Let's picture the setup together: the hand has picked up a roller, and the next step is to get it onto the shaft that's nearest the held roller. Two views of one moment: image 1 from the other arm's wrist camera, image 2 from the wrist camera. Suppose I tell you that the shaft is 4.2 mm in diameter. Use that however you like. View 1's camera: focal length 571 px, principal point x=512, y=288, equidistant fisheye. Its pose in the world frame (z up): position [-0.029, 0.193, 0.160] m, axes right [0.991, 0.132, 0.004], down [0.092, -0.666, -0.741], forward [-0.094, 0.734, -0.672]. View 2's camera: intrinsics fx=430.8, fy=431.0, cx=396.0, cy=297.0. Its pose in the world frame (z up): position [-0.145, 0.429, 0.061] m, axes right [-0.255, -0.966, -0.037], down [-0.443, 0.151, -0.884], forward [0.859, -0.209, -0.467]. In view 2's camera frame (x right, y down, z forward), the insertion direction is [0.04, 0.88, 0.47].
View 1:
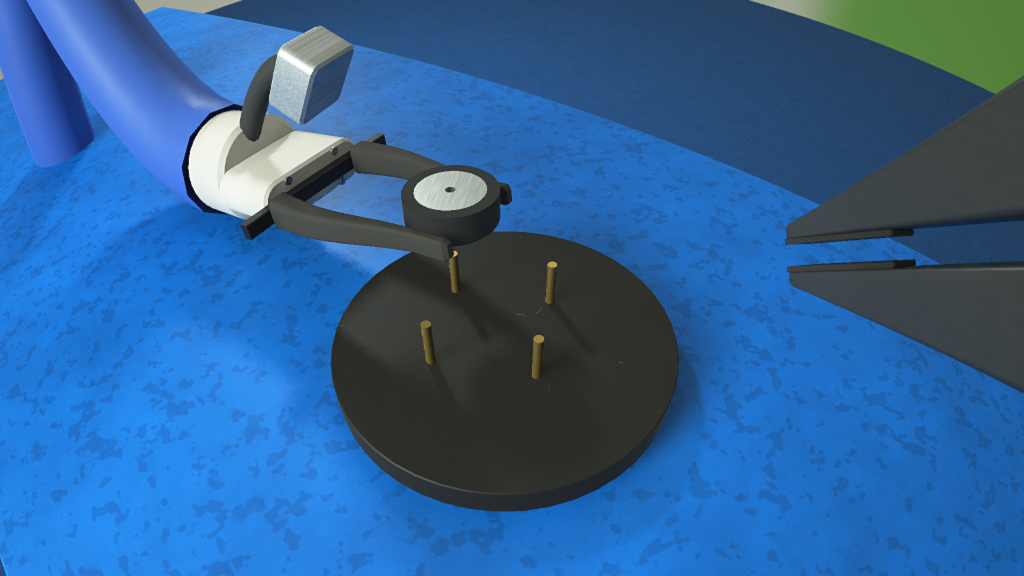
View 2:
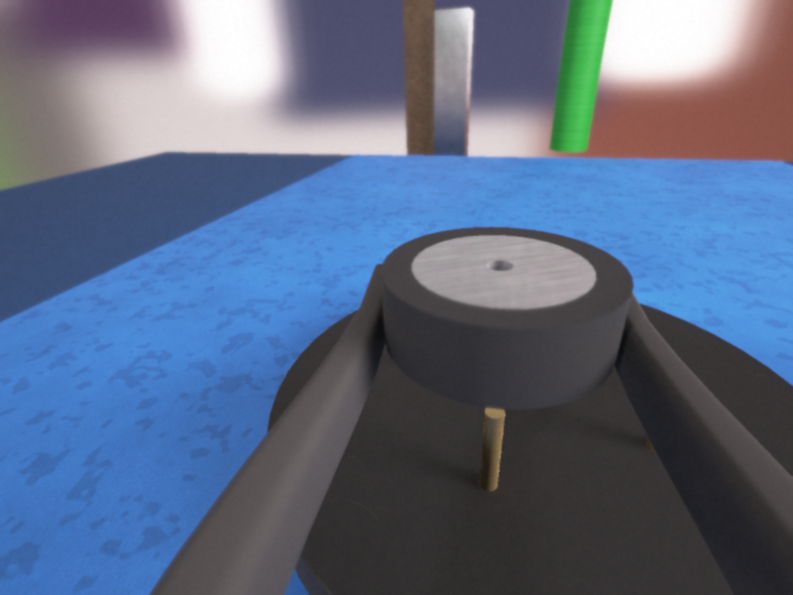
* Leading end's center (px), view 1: x=452, y=218
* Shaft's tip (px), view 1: x=453, y=253
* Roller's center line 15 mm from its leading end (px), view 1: x=450, y=189
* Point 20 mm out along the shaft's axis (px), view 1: x=450, y=218
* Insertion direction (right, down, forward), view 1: [0.00, 0.74, 0.67]
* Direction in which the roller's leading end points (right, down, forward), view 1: [0.00, 0.74, 0.67]
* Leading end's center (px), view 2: x=494, y=336
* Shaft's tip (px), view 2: x=494, y=411
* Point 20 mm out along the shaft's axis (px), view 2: x=502, y=333
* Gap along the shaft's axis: 19.2 mm
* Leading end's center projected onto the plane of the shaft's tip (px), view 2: x=488, y=411
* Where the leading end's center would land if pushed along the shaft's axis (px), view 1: x=454, y=252
